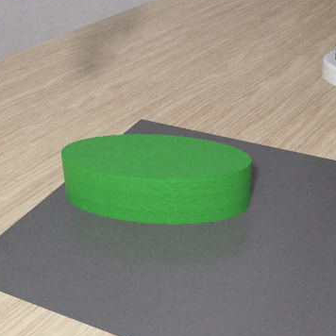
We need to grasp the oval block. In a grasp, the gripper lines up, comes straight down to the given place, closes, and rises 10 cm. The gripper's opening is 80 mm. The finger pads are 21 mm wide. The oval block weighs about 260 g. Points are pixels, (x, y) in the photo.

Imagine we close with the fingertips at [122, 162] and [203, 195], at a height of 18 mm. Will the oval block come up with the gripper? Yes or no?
No
